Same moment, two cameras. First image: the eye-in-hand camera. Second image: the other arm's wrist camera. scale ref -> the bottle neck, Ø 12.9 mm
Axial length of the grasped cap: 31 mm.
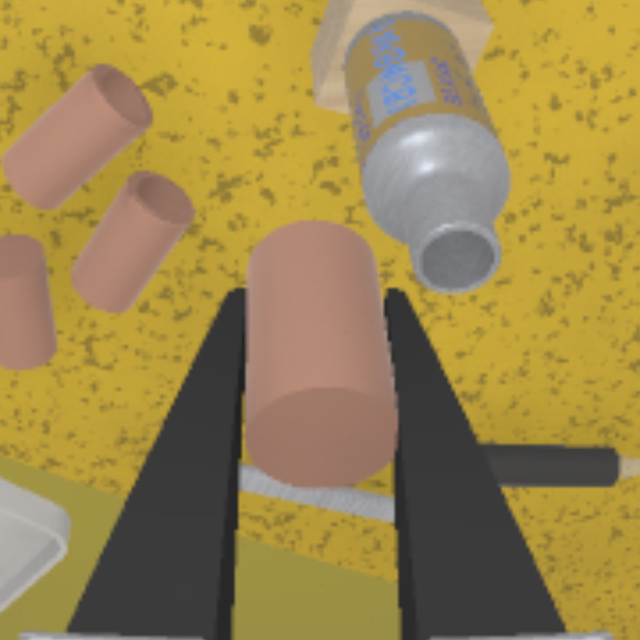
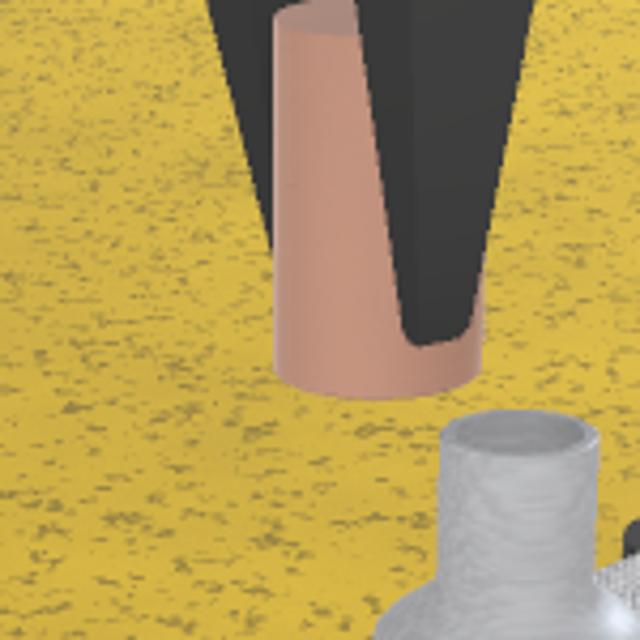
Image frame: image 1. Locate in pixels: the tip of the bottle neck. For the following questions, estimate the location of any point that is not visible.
(457, 260)
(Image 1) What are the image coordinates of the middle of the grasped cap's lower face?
(311, 271)
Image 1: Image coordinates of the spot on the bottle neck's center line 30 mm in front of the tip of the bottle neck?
(497, 419)
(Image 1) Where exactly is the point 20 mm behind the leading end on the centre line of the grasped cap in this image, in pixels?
(319, 372)
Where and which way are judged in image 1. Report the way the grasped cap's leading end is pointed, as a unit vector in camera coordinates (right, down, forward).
[-0.05, -0.70, 0.71]
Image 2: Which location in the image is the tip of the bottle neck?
(519, 432)
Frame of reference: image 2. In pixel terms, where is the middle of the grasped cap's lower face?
(377, 369)
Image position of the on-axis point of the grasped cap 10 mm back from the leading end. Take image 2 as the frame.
(378, 259)
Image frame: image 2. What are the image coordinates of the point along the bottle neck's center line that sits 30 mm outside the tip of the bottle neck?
(531, 70)
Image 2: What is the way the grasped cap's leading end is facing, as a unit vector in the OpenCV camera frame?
[0.06, 0.92, 0.38]
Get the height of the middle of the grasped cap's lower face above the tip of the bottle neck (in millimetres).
0.1
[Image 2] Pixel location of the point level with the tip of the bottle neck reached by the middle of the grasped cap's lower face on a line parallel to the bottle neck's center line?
(377, 370)
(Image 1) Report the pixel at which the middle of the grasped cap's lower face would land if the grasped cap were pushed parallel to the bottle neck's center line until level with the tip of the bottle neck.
(311, 270)
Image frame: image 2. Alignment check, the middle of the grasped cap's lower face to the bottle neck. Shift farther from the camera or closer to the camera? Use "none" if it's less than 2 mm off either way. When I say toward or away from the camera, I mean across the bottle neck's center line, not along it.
Closer
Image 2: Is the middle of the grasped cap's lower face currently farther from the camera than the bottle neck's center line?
Yes
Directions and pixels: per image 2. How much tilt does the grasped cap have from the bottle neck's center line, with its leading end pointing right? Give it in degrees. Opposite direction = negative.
0
